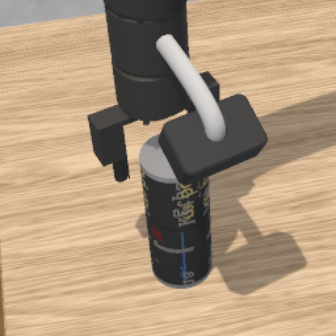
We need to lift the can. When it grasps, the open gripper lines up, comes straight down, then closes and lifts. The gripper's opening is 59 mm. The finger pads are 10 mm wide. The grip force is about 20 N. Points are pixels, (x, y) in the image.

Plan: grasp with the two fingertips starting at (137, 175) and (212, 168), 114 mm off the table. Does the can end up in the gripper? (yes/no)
yes
